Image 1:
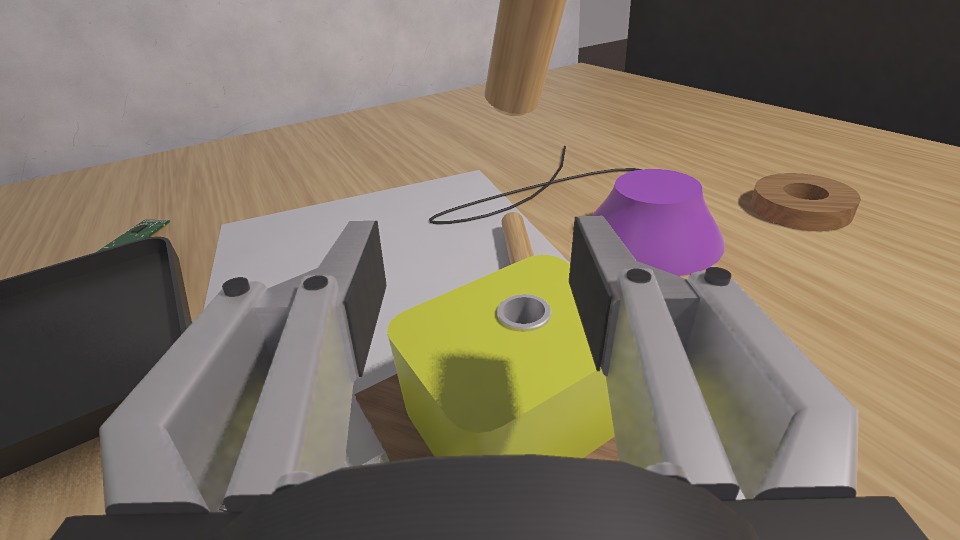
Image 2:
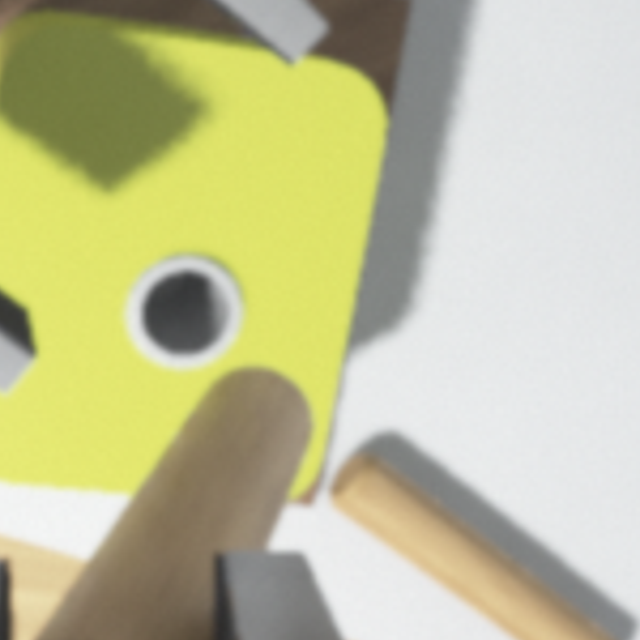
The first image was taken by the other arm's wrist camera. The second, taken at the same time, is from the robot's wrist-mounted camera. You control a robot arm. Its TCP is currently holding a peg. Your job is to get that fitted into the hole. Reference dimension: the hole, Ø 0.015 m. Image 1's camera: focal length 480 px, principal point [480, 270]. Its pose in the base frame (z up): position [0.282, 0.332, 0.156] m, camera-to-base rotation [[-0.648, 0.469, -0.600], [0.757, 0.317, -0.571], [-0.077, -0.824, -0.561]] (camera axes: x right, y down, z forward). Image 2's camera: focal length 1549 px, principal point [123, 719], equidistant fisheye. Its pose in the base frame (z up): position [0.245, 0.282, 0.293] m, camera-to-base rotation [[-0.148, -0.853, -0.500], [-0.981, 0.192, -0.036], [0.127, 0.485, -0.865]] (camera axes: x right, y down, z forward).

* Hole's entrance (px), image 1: [523, 310]
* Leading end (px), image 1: [510, 104]
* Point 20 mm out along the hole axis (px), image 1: [522, 263]
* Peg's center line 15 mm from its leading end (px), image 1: [522, 47]
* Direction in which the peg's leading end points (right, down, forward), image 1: [-0.15, 0.63, 0.76]
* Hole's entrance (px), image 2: [185, 313]
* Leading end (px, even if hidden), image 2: [257, 417]
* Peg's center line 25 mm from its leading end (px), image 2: [220, 486]
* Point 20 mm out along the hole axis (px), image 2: [206, 345]
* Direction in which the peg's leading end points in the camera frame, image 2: [0.23, -0.46, 0.86]
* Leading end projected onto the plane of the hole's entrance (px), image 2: [164, 279]
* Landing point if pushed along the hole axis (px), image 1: [519, 322]
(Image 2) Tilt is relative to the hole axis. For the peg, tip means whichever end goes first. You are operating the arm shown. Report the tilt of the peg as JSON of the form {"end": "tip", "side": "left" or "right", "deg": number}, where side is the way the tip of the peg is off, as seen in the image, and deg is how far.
{"end": "tip", "side": "right", "deg": 21}
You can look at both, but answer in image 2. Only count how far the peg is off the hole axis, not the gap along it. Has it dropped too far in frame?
No
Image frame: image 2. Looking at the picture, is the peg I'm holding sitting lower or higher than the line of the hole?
higher
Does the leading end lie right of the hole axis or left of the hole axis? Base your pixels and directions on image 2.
Left
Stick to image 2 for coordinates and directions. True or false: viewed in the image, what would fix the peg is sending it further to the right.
True
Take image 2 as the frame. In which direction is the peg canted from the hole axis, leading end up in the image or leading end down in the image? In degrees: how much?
1 degree down
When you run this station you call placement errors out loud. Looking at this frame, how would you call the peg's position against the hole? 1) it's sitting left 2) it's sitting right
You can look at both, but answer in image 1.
1
